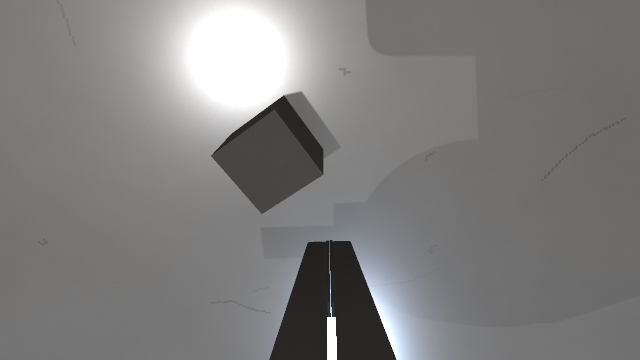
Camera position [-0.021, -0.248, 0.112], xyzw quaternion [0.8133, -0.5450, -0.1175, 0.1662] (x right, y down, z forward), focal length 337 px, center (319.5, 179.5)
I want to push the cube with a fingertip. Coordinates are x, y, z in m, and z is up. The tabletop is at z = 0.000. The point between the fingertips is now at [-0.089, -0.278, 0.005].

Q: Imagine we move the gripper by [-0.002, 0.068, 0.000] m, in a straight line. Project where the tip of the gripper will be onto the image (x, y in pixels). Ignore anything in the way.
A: [149, 189]

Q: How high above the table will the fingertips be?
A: 0.005 m

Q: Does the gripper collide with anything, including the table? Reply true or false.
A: false

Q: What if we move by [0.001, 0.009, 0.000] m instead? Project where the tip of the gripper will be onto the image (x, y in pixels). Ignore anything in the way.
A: [308, 237]
